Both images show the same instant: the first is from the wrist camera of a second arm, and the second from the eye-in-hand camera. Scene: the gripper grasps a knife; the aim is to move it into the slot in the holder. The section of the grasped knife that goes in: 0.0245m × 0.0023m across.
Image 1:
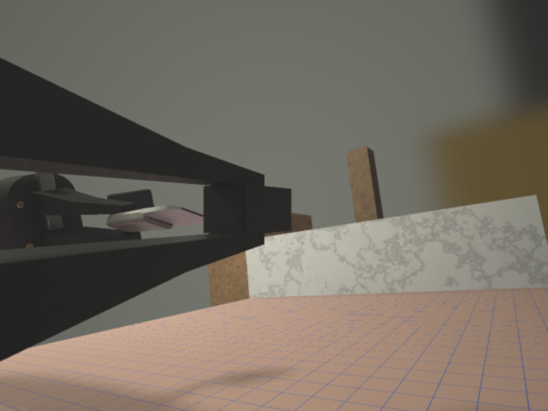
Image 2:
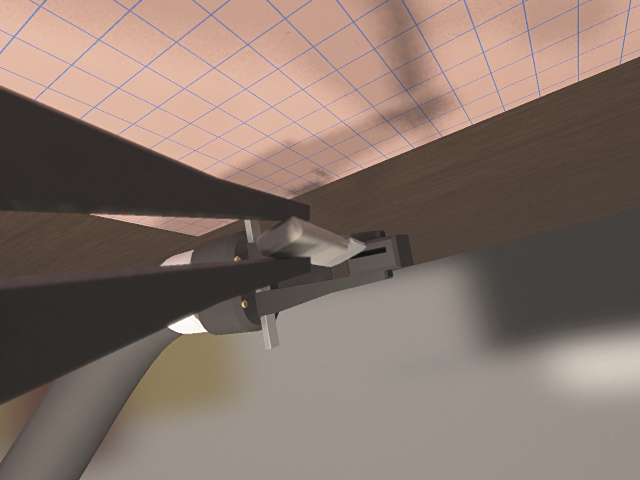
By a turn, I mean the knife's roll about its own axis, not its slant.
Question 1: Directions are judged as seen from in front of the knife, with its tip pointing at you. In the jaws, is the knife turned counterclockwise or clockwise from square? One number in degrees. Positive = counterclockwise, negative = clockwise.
-29
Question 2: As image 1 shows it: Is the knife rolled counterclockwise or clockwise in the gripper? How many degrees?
29 deg clockwise
